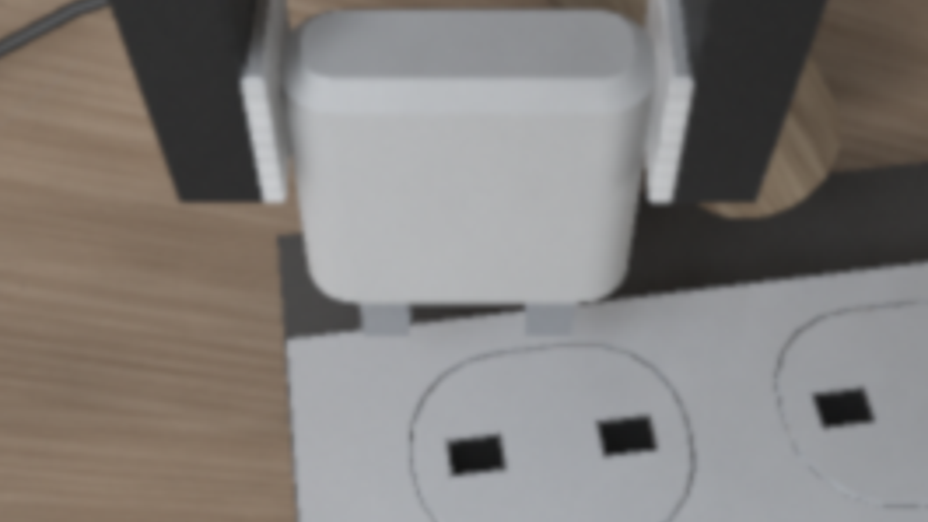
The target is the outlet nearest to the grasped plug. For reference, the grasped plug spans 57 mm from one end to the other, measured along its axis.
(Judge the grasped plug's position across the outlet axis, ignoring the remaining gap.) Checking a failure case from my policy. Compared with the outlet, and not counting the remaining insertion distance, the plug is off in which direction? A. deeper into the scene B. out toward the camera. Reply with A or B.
A
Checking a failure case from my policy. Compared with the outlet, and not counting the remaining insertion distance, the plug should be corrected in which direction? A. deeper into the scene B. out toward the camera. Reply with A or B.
B
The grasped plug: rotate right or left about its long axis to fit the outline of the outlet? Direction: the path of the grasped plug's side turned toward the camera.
right
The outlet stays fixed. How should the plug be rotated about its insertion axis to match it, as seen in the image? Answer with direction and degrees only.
counterclockwise 8 degrees
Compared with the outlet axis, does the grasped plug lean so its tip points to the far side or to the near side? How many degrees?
0°
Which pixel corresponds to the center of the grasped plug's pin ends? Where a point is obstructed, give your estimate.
[467, 324]
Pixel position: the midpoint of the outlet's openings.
[551, 445]
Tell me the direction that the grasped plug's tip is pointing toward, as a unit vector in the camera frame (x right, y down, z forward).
[0.00, 0.62, 0.79]
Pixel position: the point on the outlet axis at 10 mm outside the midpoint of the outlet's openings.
[555, 412]
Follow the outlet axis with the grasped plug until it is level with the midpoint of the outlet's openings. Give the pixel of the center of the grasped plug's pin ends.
[467, 389]
